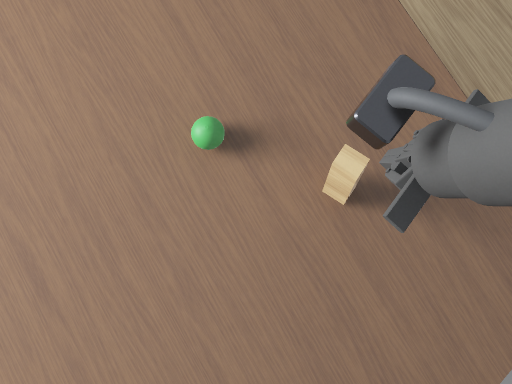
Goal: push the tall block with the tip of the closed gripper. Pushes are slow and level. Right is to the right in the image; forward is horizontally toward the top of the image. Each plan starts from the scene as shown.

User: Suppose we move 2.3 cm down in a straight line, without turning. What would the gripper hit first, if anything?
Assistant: Nothing

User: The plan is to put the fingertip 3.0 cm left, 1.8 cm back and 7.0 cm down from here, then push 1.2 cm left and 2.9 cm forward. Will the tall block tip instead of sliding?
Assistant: Yes

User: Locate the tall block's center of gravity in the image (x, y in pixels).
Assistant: [344, 176]

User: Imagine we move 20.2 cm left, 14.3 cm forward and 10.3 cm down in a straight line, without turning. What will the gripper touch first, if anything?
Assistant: Nothing

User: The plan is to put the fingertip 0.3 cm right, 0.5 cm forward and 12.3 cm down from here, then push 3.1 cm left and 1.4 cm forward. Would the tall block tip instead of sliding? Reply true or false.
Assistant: false
